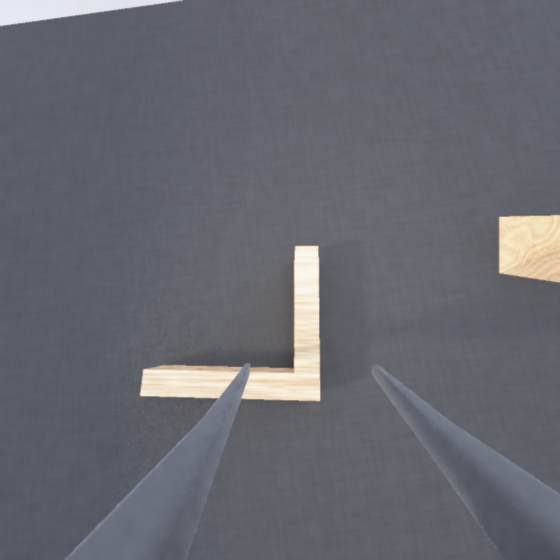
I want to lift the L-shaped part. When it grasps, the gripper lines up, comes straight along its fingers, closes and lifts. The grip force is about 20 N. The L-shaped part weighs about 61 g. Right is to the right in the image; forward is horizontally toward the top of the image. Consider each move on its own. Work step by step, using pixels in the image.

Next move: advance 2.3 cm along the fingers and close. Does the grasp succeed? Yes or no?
Open fingertips: (255, 355) and (361, 356)
Their height above the table: 2.7 cm
Way in: clear.
The fingers overlap it by 0.5 cm from their tips.
Width at the pads: 1.5 cm
Once gripped, the pads press on it head-on.
Weight: about 61 g
Center of mass: (265, 349)
The pads can hold that.
Answer: Yes

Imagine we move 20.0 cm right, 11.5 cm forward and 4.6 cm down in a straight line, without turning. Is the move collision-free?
Path of the gripper's tip: (310, 369) to (545, 218)
Height above the table: 4.9 cm to 0.3 cm
After 15.1 cm, a finger hits the pyramid at (531, 257).
Answer: No.

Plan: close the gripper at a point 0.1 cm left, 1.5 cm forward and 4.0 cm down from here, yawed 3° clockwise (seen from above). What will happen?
Open fingertips: (256, 339) and (353, 345)
Their height above the table: 0.9 cm
Way in: clear.
The fingers overlap it by 2.3 cm from their tips.
Width at the pads: 1.6 cm
Once gripped, the pads press on it head-on.
Weight: about 61 g
Center of mass: (265, 349)
The pads can hold that.
Answer: It's held firmly, and lifts cleanly.

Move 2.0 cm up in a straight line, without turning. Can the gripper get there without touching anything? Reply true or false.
Path of the gripper's tip: (310, 369) to (313, 373)
Height above the table: 4.9 cm to 6.9 cm
Nothing is in the way.
Answer: true

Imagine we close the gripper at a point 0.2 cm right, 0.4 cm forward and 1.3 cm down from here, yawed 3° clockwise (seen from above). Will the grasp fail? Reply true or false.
Open fingertips: (257, 357) and (369, 364)
Their height above the table: 3.6 cm
Way in: clear.
Between the pads: nothing. They close 0.4 cm short of it.
Answer: true

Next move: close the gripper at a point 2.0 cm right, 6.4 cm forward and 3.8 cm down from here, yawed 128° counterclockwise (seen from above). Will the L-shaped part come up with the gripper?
Open fingertips: (301, 243) and (361, 314)
Their height above the table: 1.1 cm
Way in: clear.
The fingers overlap it by 1.9 cm from their tips.
They only catch its edge, so the first finger pushes it aside.
Answer: No.

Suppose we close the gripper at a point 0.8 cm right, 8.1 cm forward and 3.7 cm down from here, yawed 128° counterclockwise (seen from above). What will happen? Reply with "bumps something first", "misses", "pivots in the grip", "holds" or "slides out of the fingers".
Open fingertips: (286, 223) and (345, 291)
Their height above the table: 1.2 cm
Way in: clear.
The fingers overlap it by 1.7 cm from their tips.
They meet a corner or a slope.
That's too steep for friction to hold.
Answer: slides out of the fingers

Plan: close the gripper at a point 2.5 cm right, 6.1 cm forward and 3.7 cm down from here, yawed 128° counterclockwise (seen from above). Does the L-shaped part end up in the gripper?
Open fingertips: (307, 246) and (369, 317)
Their height above the table: 1.2 cm
Way in: clear.
The fingers overlap it by 1.4 cm from their tips.
They only catch its edge, so the first finger pushes it aside.
Answer: No.
